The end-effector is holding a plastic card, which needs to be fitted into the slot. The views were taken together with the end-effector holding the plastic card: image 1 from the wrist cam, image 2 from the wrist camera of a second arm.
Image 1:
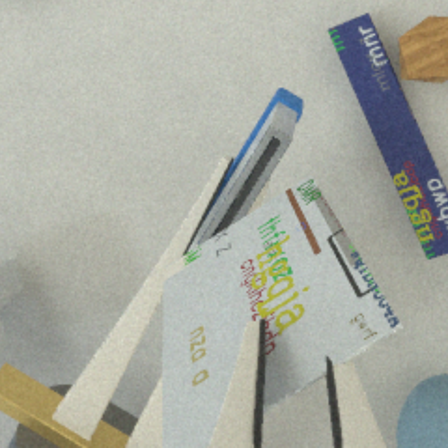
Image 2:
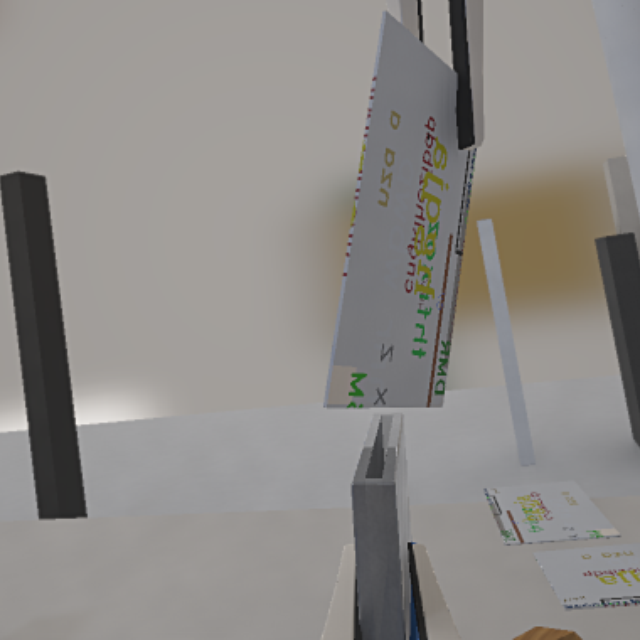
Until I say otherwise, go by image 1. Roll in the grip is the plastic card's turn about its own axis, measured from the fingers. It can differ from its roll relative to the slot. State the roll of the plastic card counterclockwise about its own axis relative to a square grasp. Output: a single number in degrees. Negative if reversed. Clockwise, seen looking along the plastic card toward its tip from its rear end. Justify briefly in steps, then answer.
Across its tip, its midline runs from (167, 266) to (307, 178)
Square in the fingers, that would run from (154, 227) to (320, 218)
So it's rolled about 30° counterclockwise
Answer: 30
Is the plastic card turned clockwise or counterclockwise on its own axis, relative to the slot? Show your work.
Across its tip, its midline runs from (167, 266) to (307, 178)
Matched to the slot, that would run from (196, 292) to (279, 151)
So it's rolled about 27° clockwise
Answer: Clockwise
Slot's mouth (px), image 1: (232, 211)
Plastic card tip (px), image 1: (237, 222)
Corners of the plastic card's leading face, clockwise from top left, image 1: (166, 265), (307, 176), (308, 179), (168, 268)
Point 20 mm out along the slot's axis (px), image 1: (223, 236)
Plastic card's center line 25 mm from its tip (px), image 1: (246, 258)
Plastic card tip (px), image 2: (390, 407)
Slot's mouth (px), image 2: (381, 440)
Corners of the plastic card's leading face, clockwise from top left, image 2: (326, 407), (437, 406), (440, 407), (330, 408)
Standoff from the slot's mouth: 7.4 mm
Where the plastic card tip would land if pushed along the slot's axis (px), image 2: (392, 439)
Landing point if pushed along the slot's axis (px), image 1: (240, 213)
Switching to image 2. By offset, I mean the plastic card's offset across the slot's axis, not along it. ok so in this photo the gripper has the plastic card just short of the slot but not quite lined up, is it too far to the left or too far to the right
too far to the right
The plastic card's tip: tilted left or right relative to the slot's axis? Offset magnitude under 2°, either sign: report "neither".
Left
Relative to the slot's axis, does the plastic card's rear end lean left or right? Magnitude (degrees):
12° right
